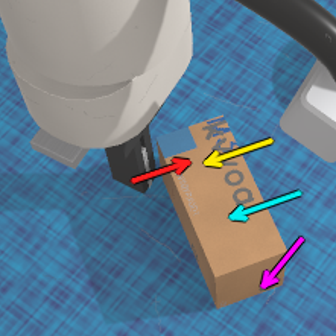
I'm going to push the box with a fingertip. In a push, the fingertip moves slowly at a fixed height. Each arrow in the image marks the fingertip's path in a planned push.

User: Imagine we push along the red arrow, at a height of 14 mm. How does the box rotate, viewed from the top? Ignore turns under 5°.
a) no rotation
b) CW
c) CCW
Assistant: b
